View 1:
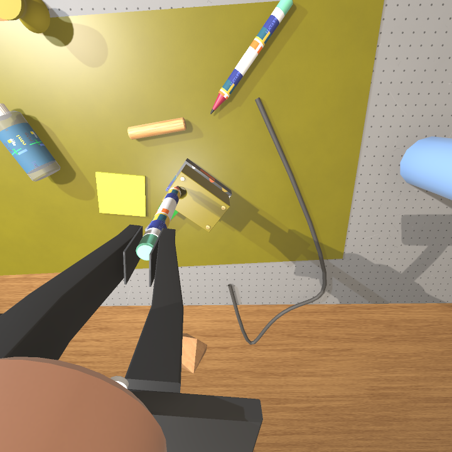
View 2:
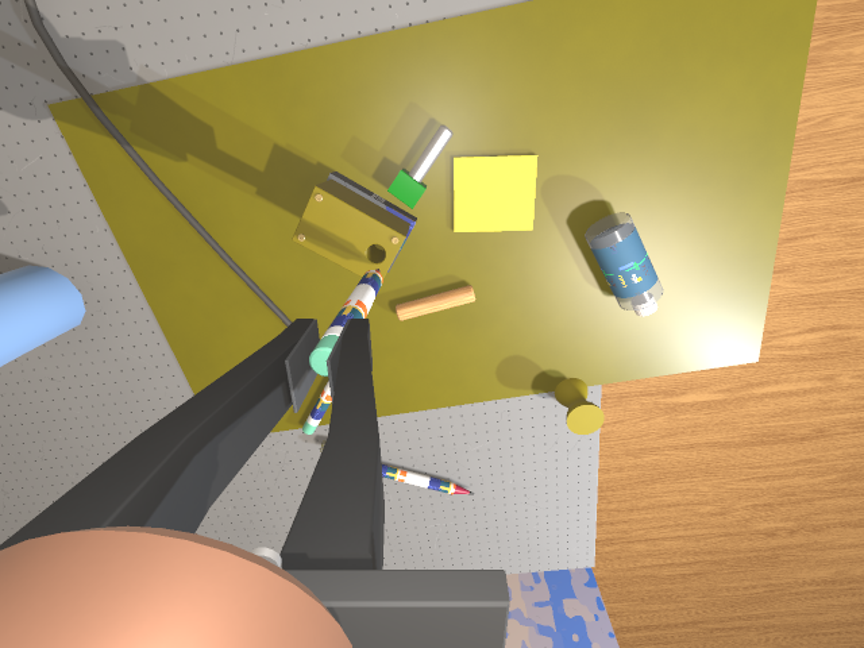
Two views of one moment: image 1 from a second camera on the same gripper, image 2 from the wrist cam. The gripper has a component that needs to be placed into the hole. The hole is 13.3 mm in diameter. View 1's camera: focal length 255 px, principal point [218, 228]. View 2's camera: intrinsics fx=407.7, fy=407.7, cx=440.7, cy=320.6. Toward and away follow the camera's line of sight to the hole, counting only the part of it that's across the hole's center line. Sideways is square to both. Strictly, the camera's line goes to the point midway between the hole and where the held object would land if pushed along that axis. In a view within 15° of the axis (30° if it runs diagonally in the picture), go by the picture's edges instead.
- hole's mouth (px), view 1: [180, 192]
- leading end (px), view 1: [178, 186]
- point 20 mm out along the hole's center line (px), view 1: [178, 198]
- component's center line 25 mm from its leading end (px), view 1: [174, 193]
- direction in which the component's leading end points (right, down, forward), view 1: [0.00, -0.44, 0.90]
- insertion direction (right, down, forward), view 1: [0.00, -0.40, 0.91]
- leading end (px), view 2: [378, 269]
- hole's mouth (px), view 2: [375, 254]
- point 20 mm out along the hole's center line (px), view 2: [371, 262]
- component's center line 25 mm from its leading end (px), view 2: [372, 279]
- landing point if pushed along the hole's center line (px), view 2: [380, 266]
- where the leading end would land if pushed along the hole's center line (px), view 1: [179, 184]
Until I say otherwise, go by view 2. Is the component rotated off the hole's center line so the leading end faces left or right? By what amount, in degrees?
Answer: 1 degree right
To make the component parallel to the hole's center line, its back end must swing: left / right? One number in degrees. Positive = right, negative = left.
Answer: 1
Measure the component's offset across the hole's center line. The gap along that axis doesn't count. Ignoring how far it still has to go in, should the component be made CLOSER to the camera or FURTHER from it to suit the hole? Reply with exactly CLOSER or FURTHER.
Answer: CLOSER
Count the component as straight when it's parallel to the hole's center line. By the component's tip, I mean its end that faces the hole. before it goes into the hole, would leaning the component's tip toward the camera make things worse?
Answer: no
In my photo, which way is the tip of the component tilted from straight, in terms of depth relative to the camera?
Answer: Away from the camera
